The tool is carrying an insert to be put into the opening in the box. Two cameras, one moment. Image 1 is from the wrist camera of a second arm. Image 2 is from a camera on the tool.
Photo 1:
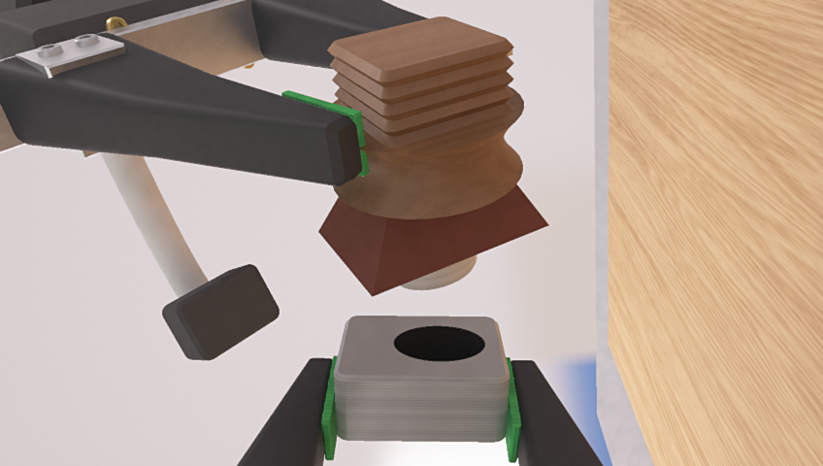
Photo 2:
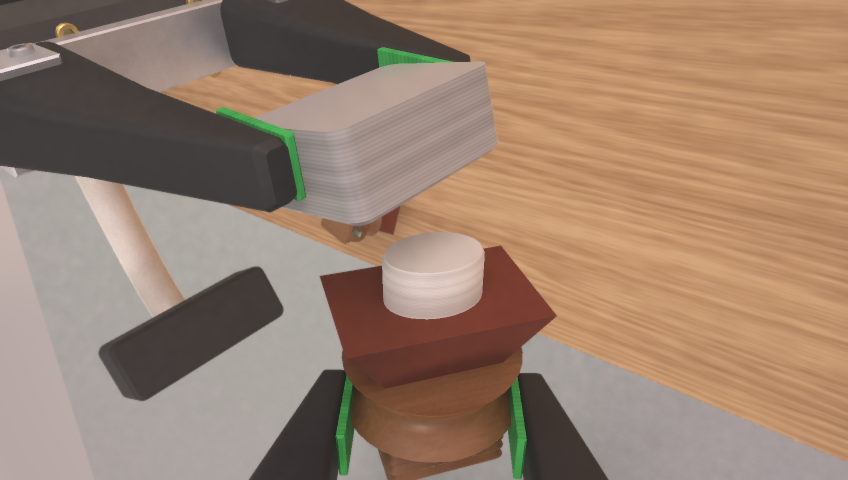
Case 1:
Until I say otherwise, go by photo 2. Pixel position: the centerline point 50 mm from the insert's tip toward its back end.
(431, 432)
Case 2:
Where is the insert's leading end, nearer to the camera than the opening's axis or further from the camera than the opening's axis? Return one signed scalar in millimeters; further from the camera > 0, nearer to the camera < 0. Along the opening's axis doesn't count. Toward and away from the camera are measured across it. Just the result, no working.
-4.4
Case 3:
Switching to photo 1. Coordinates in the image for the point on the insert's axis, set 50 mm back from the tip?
(417, 44)
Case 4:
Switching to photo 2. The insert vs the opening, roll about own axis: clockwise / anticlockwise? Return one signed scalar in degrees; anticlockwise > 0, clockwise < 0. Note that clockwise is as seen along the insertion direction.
29
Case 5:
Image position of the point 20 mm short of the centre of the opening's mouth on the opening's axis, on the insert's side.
(424, 260)
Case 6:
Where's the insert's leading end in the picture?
(433, 251)
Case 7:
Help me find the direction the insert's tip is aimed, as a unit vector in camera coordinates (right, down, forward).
[0.00, -0.86, -0.52]
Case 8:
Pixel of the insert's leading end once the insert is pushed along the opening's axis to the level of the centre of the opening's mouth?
(416, 173)
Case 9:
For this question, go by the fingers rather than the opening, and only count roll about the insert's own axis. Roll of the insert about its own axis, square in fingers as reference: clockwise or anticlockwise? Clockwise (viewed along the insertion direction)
clockwise
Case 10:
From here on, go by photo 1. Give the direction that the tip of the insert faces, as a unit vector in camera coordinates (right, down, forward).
[0.08, 0.83, 0.55]
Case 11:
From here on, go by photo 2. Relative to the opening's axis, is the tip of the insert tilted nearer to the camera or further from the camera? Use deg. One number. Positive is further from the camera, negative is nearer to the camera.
-6
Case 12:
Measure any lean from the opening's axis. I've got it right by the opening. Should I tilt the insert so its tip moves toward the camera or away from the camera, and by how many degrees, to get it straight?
Tip away from the camera, 6°
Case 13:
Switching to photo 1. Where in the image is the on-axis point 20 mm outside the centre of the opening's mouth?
(440, 261)
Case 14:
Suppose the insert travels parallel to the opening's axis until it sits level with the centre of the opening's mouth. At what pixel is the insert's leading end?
(433, 332)
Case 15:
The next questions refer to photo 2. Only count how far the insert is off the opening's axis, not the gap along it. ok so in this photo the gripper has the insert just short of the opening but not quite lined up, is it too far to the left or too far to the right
too far to the right
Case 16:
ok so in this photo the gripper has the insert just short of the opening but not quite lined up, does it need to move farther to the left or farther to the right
farther to the left
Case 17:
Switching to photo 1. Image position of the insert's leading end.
(434, 267)
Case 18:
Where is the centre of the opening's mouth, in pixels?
(439, 342)
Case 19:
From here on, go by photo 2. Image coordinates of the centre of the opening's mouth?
(402, 168)
